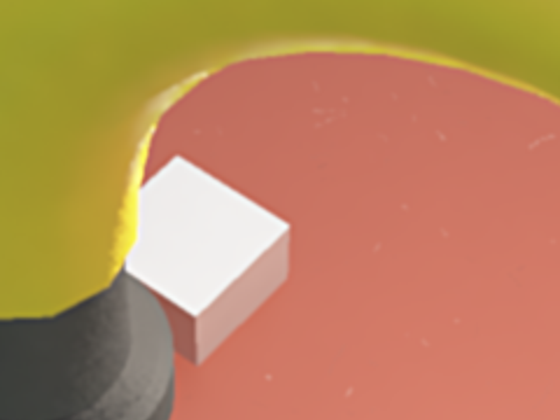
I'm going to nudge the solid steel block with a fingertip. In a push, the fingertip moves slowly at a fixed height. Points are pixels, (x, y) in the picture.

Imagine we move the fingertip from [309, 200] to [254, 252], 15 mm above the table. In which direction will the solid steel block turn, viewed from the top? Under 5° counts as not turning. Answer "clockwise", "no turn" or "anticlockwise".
clockwise
